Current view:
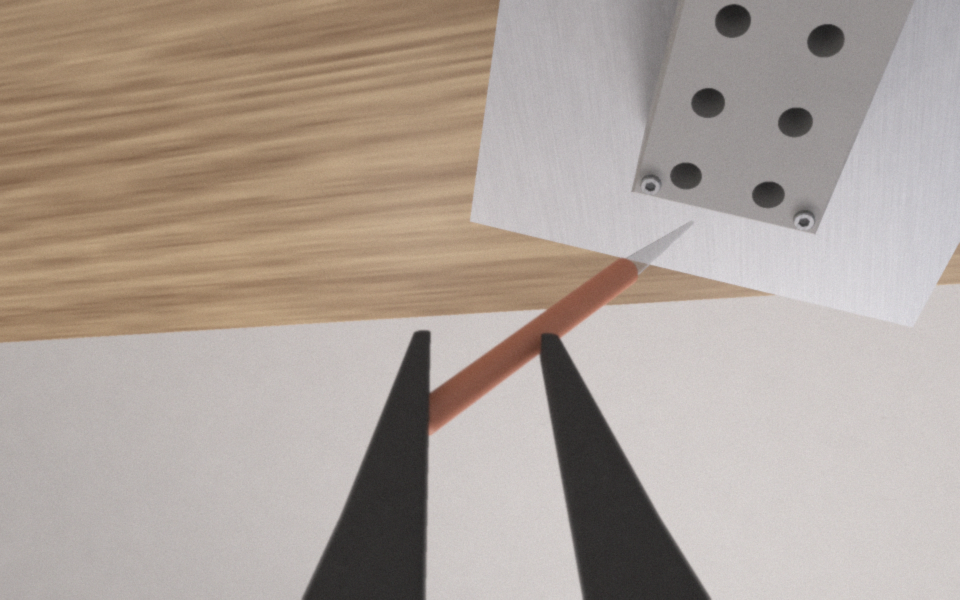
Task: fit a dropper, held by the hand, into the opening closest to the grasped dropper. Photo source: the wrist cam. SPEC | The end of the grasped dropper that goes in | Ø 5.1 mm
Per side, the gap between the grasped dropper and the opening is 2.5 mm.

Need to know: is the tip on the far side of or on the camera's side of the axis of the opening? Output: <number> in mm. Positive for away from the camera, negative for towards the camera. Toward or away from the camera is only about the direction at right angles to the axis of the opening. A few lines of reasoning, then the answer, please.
Tip at (692, 222), opening at (708, 103)
Gap along the axis ≈ 69.7 mm
Pushed straight in, it lands at (708, 93)
Its miss has a component of 9.3 px towards the camera
Scale that way ≈ 3.03 px/mm
Offset = 9.3 / 3.03 = 3.1 mm
=> -3.1
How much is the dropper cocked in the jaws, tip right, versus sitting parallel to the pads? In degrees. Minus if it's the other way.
43
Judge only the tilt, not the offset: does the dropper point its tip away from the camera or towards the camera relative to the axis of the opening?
Away
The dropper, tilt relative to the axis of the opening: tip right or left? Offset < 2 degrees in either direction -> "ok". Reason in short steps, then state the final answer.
Tip at (692, 222)
50 mm back along its center line: (569, 312)
If it were straight, that would be at (675, 356)
The difference has a component of 112.0 px left
At about 4.77 px/mm, that's 112.0 / 4.77 = 23.5 mm
Its tail end leans asin(23.5 / 50) = 28° that way, so its tip points right
=> Right
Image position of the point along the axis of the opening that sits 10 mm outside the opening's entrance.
(706, 118)
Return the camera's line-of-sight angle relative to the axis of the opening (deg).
27 degrees
